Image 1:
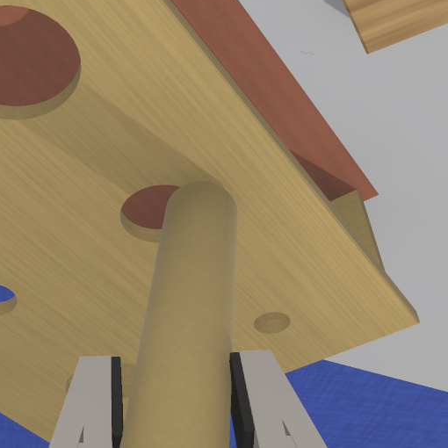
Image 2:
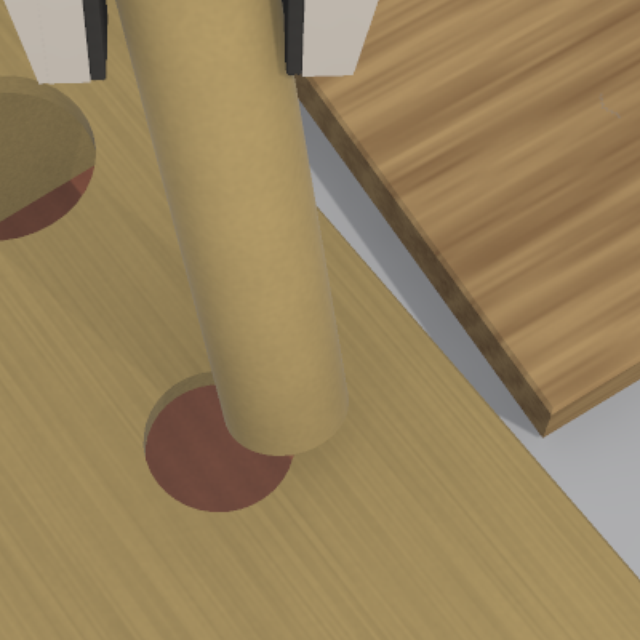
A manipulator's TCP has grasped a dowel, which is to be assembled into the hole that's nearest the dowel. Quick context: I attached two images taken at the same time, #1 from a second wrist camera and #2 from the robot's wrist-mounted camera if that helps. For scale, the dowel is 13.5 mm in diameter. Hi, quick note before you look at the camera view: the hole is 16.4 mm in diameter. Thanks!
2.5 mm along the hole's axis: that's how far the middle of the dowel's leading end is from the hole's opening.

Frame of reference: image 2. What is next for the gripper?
Swing the dowel's rear end 10° right and 18° towards the camera, pivoting on its tip. Move the dowel 7.1 mm left and 3.1 mm towards the camera. Then slide it straight in.
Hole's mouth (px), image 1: (162, 214)
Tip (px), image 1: (201, 213)
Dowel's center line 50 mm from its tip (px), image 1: (181, 385)
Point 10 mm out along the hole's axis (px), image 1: (165, 254)
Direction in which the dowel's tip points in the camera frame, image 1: [0.16, -0.47, 0.87]
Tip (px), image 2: (286, 406)
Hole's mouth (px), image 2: (219, 440)
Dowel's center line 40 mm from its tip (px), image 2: (223, 114)
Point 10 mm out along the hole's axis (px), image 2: (218, 403)
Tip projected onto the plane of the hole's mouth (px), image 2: (285, 415)
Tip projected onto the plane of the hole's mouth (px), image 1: (200, 203)

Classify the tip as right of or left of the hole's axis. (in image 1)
Right

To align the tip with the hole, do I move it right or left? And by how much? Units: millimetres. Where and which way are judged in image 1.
Left, 7.5 mm
